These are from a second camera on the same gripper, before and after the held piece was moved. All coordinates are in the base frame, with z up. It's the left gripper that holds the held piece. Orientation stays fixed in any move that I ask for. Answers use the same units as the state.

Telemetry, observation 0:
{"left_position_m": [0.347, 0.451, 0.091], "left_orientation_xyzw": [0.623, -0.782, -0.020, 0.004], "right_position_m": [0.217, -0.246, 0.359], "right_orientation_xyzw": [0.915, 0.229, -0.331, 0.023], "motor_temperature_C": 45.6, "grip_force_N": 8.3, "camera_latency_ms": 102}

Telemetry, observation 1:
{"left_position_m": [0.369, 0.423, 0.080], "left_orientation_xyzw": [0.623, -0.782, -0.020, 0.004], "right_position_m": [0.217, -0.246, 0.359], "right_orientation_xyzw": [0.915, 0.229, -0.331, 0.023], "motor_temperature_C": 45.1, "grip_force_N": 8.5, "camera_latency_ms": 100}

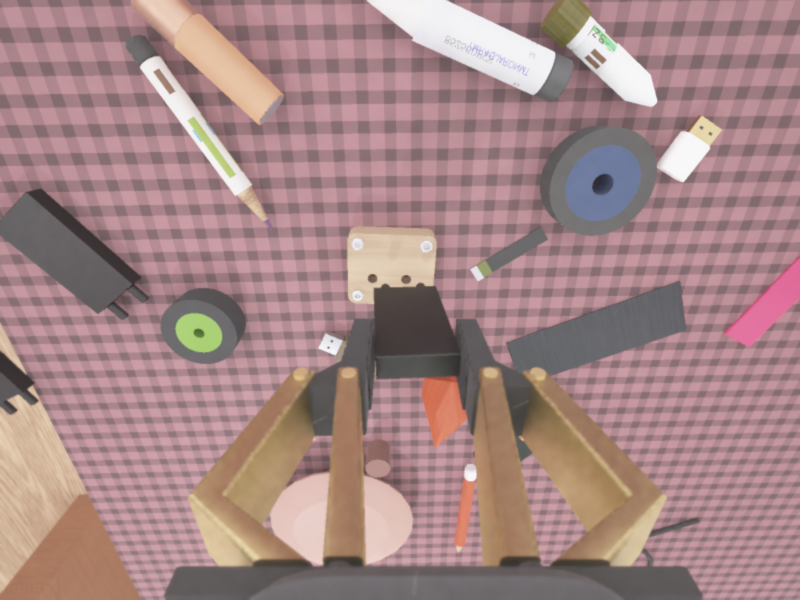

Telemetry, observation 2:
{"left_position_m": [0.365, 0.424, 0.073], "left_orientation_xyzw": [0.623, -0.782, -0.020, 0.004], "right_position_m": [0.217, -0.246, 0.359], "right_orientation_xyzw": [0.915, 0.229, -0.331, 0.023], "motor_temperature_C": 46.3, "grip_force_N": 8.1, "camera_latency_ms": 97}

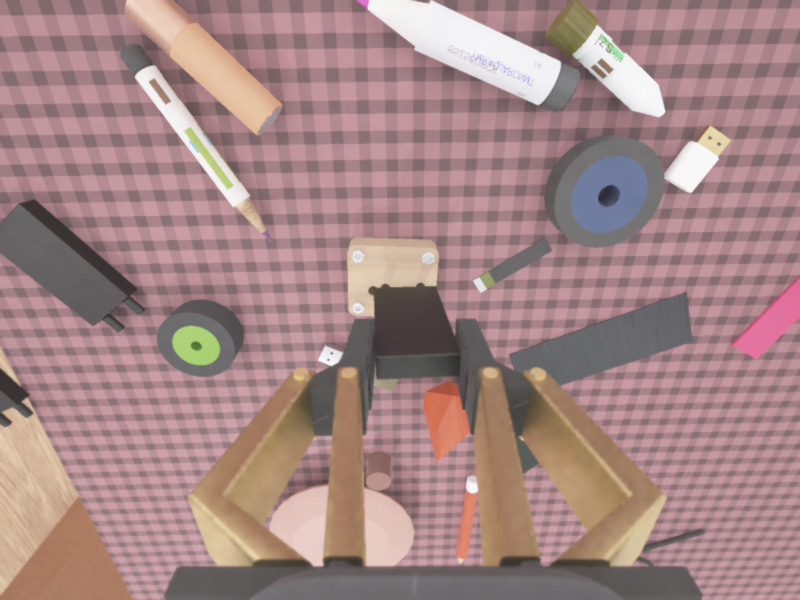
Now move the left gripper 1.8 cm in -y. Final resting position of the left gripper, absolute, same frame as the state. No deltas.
[0.365, 0.406, 0.073]
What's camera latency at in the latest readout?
97 ms
